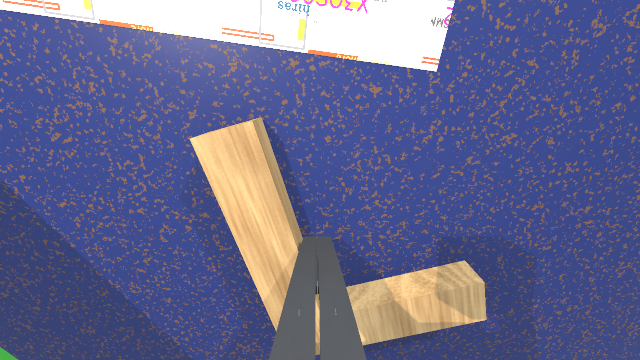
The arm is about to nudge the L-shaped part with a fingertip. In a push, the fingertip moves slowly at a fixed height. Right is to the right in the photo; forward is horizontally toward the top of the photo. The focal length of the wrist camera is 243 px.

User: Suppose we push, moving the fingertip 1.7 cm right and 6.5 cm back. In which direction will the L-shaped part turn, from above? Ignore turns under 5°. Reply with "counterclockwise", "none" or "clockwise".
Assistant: none

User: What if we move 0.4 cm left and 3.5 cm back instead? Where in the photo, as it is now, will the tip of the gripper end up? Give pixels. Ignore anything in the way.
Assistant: (310, 293)

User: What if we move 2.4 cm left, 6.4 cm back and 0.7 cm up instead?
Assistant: (274, 343)

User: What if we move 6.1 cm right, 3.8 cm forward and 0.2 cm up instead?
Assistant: (450, 168)

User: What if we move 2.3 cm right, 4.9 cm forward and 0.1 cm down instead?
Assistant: (368, 142)

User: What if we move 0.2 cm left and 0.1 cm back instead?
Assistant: (313, 240)

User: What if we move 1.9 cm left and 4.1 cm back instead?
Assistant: (284, 302)

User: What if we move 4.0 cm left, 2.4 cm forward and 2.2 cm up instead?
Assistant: (214, 219)

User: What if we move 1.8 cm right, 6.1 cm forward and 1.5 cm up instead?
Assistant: (366, 119)
